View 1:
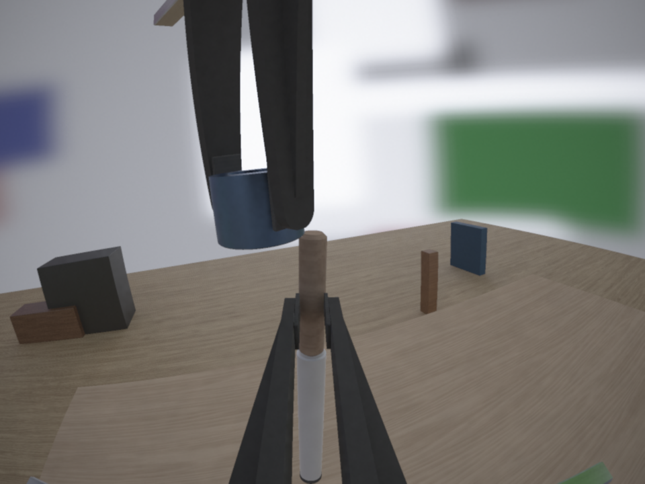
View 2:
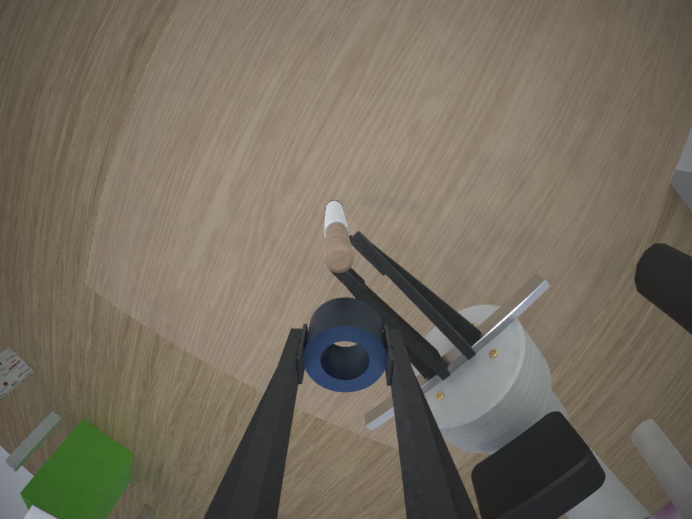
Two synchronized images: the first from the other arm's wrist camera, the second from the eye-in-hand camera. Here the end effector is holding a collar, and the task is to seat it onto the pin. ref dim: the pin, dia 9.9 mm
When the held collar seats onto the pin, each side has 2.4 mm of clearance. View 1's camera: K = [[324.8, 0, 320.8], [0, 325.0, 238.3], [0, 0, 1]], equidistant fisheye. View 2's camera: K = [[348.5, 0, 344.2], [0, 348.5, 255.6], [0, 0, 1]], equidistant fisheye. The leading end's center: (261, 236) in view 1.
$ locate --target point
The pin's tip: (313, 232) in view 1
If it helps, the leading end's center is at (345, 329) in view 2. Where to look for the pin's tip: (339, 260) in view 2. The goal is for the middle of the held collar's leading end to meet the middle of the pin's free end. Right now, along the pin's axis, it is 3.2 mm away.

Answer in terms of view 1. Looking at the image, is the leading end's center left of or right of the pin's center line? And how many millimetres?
left, 16.3 mm
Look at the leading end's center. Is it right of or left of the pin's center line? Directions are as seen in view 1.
left
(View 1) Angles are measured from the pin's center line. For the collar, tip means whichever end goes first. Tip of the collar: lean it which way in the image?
Left
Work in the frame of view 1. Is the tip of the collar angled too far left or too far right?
Too far right
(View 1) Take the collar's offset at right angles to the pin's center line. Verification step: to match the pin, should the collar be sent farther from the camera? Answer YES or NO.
YES
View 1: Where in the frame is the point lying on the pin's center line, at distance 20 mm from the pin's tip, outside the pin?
(314, 174)
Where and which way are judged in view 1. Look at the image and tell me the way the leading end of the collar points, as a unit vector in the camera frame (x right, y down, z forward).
[0.07, 0.96, 0.27]
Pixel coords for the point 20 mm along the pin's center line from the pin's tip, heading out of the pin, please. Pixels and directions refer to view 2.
(341, 279)
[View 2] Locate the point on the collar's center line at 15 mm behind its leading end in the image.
(345, 354)
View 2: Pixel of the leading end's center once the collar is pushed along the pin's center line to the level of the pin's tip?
(345, 325)
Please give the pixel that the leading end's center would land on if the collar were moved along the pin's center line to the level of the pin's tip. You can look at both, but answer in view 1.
(261, 247)
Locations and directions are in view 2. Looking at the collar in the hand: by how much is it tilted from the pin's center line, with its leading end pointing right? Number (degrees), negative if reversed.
3
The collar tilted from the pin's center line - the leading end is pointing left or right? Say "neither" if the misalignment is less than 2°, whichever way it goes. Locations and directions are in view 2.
right
